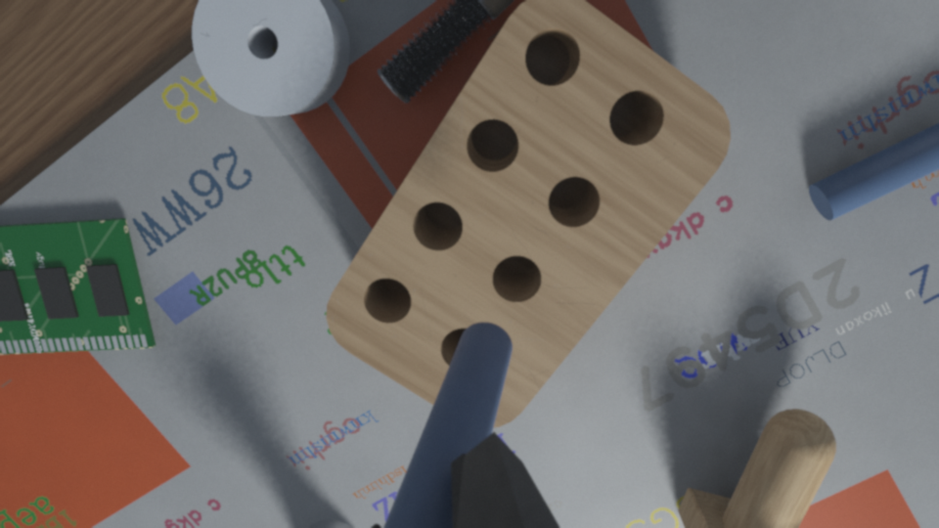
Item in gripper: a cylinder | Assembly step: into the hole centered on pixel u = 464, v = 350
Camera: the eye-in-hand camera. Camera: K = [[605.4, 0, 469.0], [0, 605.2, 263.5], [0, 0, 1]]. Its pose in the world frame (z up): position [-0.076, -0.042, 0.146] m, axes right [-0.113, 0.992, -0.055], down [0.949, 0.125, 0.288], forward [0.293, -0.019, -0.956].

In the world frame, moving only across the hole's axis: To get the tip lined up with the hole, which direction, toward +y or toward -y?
-y
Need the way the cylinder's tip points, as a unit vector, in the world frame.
[-0.13, 0.12, -0.98]
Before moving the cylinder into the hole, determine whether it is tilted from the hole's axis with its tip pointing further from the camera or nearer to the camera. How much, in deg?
nearer, 7 degrees
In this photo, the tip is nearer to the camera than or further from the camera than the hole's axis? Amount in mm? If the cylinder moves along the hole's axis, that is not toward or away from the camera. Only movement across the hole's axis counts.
nearer, 10 mm
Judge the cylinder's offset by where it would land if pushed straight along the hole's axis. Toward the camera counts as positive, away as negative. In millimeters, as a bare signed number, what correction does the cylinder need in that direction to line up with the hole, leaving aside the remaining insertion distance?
-10
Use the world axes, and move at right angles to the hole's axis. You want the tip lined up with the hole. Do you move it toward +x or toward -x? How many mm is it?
+x, 10 mm
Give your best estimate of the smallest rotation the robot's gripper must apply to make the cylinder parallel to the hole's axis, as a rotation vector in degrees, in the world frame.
[-7, -7, 0]
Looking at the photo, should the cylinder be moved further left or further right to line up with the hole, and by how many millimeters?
Further left, 4 mm
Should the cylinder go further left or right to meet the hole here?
left
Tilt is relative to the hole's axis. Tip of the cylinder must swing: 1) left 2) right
1
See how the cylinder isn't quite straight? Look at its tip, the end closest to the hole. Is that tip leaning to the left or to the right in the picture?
Right
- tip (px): (486, 345)
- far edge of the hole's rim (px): (461, 371)
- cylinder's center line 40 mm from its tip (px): (428, 522)
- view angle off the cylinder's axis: 32 degrees
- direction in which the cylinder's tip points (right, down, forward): [0.19, -0.39, 0.90]
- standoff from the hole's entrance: 19 mm
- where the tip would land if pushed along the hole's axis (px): (488, 307)
